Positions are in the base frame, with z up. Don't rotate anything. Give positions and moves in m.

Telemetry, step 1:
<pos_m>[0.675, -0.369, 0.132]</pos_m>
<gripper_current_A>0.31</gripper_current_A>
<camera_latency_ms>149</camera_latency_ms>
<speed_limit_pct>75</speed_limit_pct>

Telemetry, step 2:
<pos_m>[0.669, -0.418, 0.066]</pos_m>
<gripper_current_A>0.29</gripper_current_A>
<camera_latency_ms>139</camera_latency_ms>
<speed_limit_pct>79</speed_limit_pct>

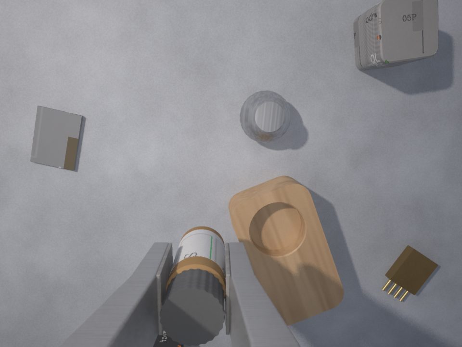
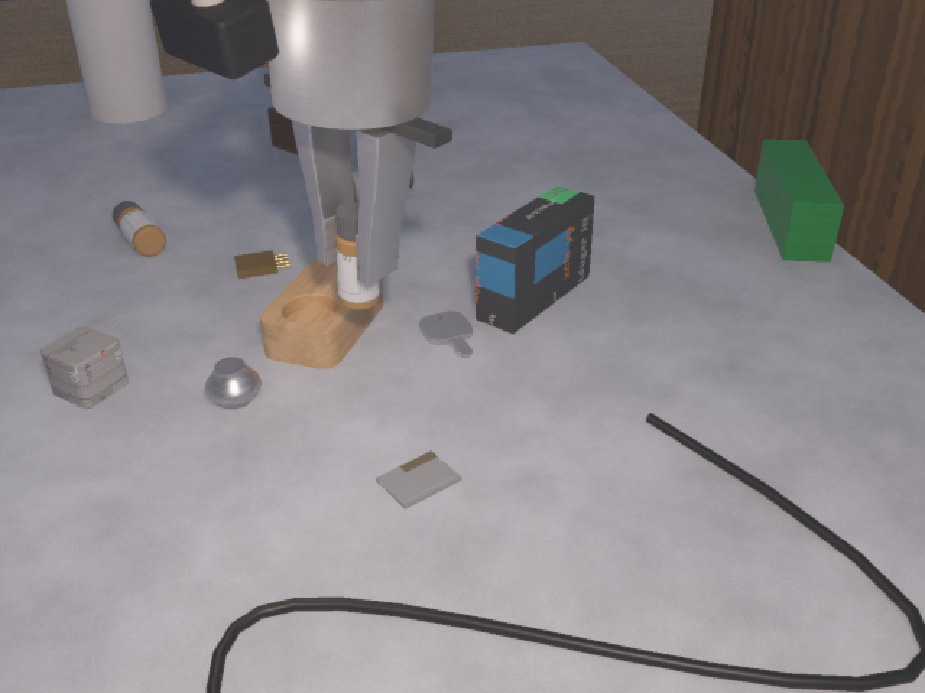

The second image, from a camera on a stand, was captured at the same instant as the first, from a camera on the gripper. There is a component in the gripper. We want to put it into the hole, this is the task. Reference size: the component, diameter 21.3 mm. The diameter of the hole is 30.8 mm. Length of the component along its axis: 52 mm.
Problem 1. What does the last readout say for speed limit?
79%
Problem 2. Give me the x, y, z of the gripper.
[0.669, -0.418, 0.066]
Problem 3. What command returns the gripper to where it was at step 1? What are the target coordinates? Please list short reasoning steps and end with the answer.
Now at [0.669, -0.418, 0.066]
Move by [0.006, 0.049, 0.066]
x: 0.669 + 0.006 = 0.675
y: -0.418 + 0.049 = -0.369
z: 0.066 + 0.066 = 0.132
=> [0.675, -0.369, 0.132]
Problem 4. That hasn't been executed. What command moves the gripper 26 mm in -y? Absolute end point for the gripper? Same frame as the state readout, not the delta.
[0.669, -0.444, 0.066]
